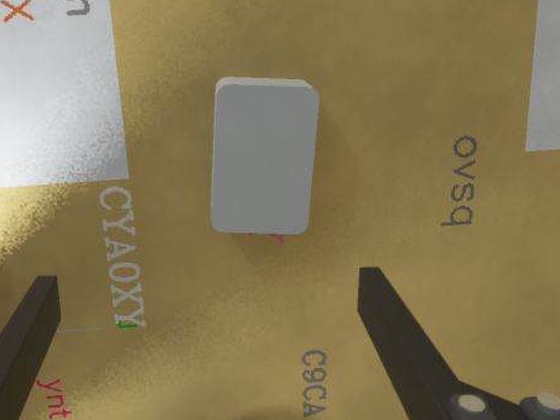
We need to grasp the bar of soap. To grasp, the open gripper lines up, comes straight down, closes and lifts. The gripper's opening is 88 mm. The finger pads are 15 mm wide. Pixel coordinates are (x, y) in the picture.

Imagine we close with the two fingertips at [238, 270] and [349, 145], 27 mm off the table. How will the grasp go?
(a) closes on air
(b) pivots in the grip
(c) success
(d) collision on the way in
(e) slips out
a
